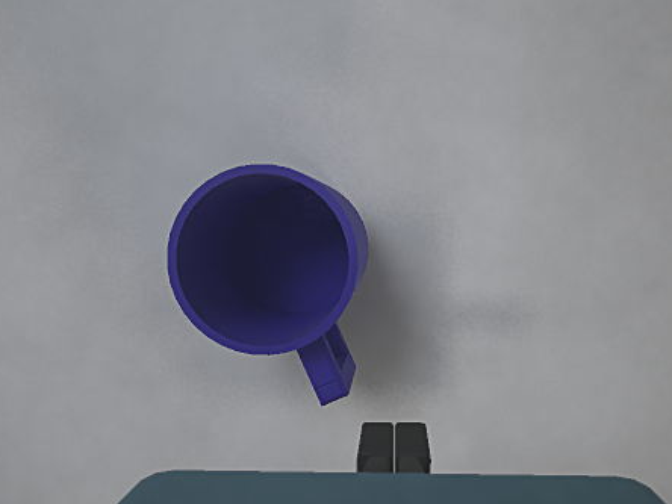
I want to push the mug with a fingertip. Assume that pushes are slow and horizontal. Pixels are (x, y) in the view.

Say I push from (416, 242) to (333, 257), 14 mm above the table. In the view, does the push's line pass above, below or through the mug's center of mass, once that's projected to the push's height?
Through it

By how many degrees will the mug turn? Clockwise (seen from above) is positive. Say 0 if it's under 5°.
0
